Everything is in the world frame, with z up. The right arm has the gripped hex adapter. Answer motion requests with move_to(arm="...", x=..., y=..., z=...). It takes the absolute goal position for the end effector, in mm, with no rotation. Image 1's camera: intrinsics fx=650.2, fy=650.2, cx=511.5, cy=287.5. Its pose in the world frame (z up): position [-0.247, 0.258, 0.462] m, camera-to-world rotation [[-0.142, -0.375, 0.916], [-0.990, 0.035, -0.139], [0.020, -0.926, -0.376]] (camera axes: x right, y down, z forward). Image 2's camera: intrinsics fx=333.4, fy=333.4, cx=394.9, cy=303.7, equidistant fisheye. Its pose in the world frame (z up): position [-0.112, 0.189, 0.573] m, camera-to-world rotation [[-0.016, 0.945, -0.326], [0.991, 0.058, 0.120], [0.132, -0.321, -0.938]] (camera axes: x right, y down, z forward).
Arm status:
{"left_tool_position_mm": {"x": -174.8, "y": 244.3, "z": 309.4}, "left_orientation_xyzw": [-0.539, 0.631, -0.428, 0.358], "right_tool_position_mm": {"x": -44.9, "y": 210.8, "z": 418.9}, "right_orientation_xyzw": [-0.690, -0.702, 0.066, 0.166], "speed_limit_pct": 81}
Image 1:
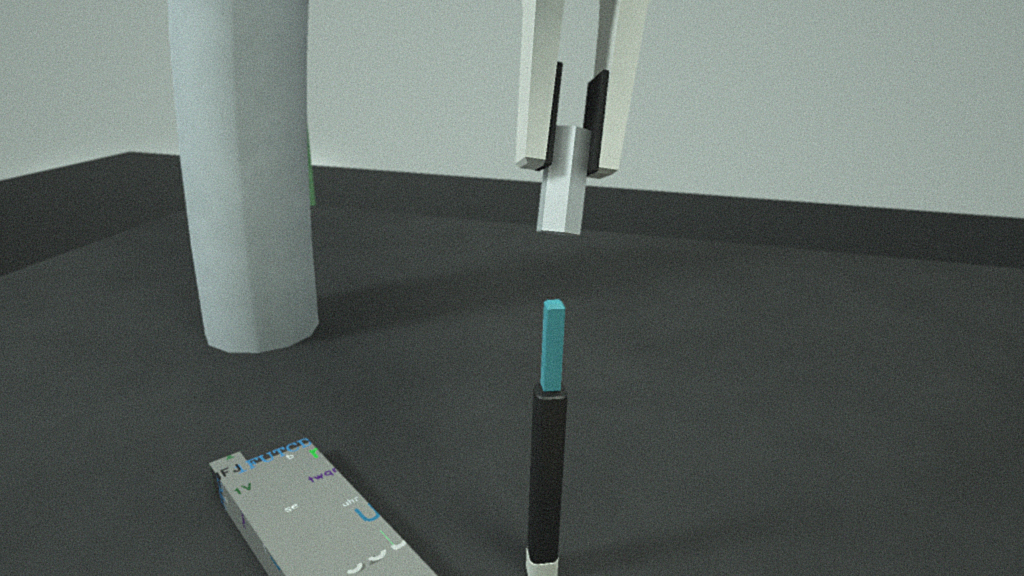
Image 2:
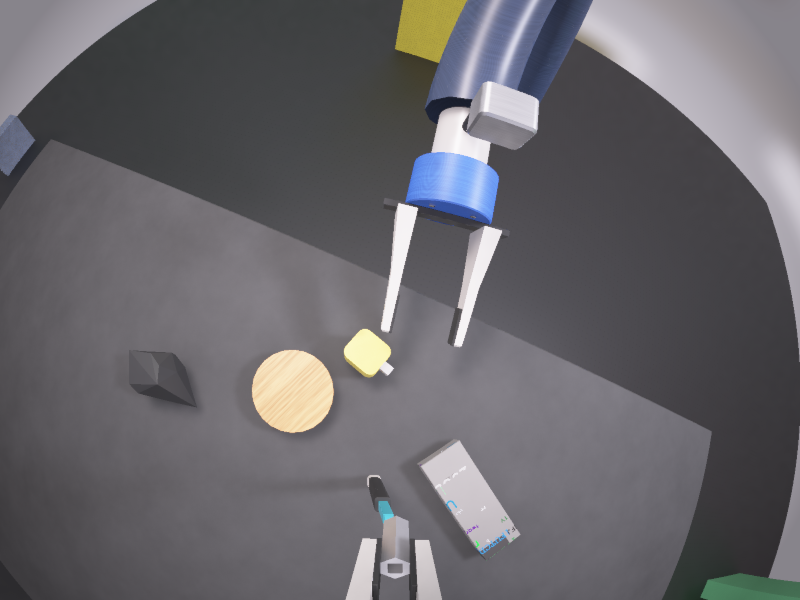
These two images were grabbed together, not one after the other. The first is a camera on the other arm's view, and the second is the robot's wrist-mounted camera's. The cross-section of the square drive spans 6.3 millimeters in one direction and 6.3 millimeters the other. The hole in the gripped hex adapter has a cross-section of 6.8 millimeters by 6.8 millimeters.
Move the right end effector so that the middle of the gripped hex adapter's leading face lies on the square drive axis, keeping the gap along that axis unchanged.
move_to(arm="right", x=-40.4, y=209.8, z=418.9)
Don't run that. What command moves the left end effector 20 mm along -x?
move_to(arm="left", x=-194.8, y=244.3, z=309.4)
